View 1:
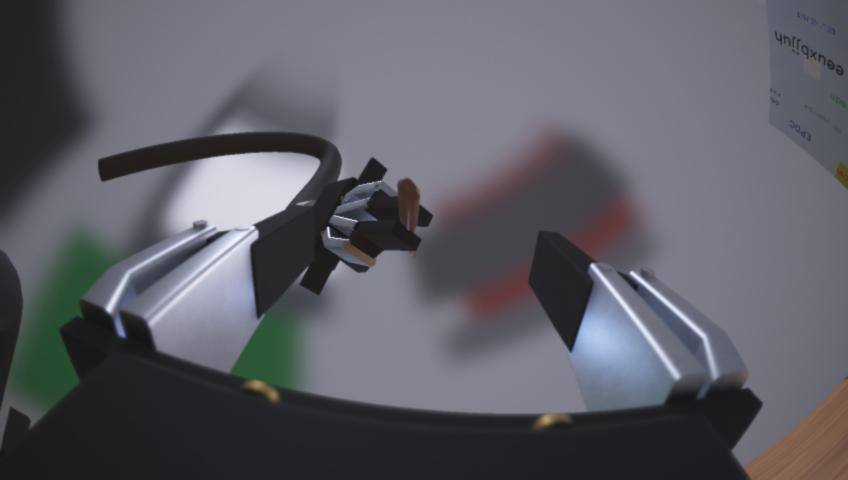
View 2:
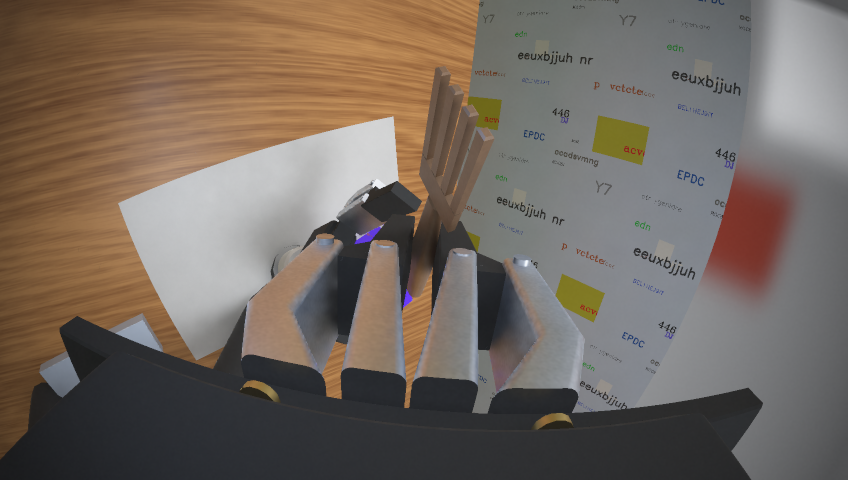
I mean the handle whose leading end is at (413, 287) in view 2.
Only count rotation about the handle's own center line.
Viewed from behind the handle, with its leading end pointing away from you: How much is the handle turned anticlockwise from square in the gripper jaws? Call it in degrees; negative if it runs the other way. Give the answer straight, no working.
29.2
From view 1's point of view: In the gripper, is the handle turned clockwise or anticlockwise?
clockwise
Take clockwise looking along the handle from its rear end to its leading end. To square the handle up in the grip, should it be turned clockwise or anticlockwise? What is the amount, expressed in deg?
clockwise, 29.2 degrees
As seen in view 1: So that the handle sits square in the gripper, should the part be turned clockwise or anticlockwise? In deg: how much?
anticlockwise, 29.2 degrees
